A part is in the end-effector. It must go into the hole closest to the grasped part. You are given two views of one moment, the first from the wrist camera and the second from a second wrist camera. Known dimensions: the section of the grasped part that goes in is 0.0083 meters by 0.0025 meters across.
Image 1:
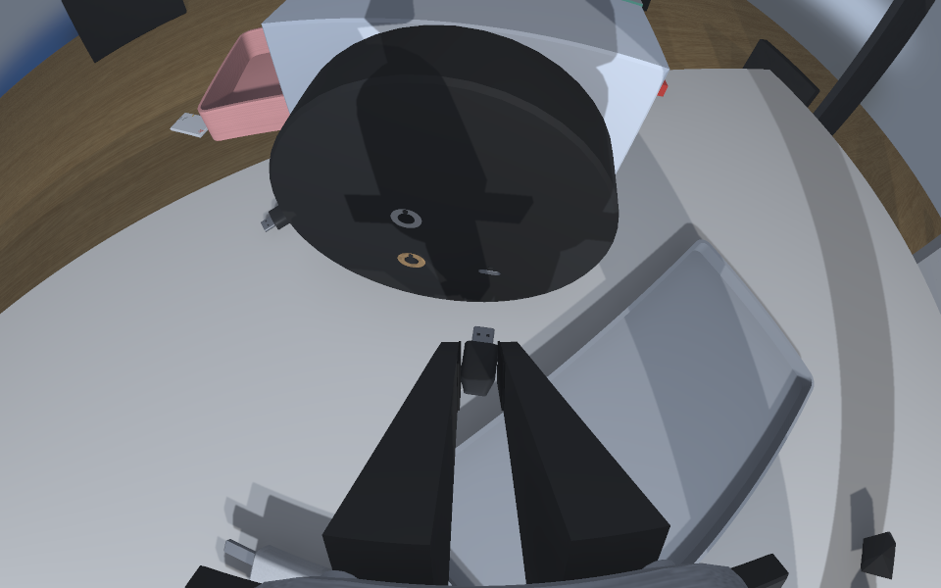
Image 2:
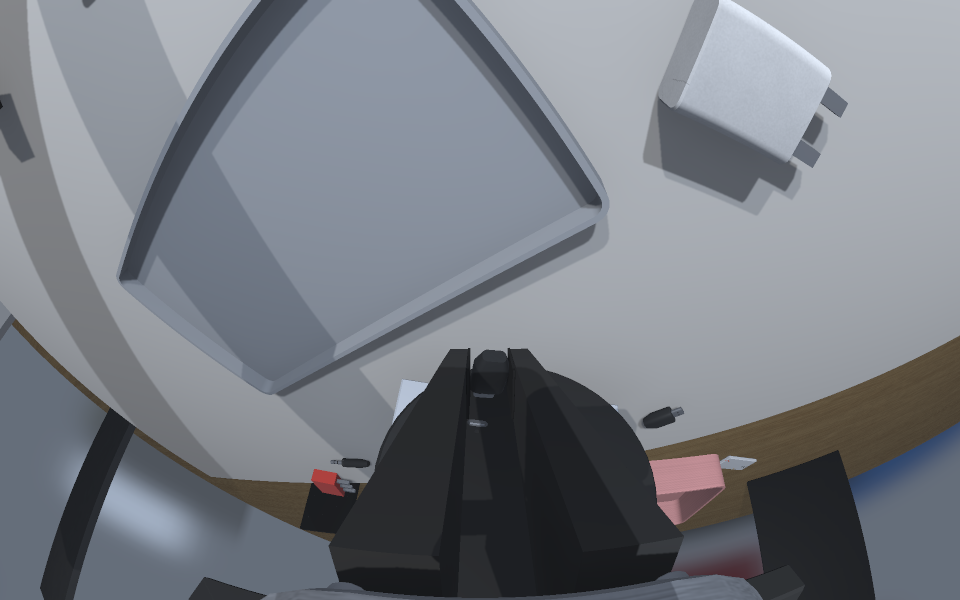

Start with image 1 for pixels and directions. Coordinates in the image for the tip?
(484, 328)
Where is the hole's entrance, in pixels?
(489, 272)
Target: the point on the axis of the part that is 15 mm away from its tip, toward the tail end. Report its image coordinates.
(479, 365)
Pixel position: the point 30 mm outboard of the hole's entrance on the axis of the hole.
(480, 341)
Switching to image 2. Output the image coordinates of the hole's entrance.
(477, 423)
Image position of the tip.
(483, 395)
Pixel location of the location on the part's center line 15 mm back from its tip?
(489, 374)
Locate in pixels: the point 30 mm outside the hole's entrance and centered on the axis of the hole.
(487, 387)
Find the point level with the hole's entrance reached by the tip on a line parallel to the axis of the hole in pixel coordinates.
(475, 423)
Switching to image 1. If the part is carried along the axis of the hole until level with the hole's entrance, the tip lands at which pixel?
(491, 272)
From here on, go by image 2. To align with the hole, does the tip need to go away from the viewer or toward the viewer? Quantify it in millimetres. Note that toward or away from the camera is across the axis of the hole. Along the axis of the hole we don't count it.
Away, 0.3 mm
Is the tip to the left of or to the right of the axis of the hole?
Left
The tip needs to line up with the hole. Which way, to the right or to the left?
Right
